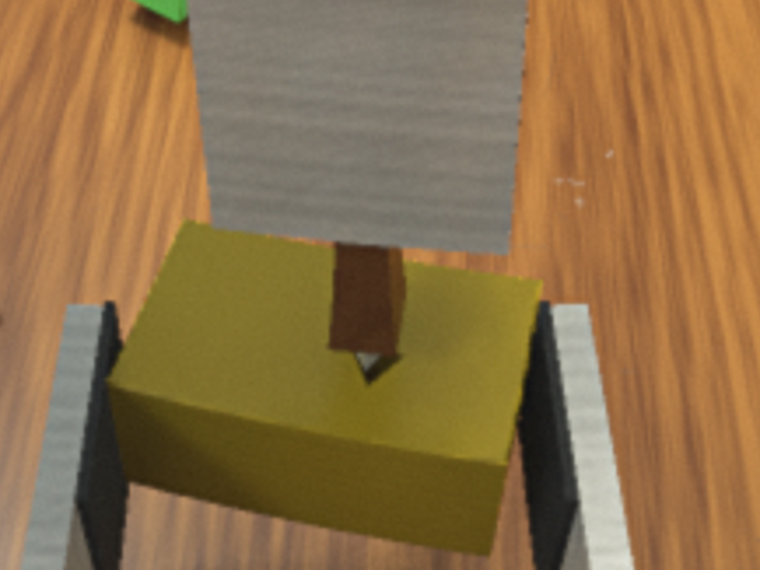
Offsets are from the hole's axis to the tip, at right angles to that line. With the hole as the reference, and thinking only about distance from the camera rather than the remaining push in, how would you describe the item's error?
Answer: Further from the camera than the target
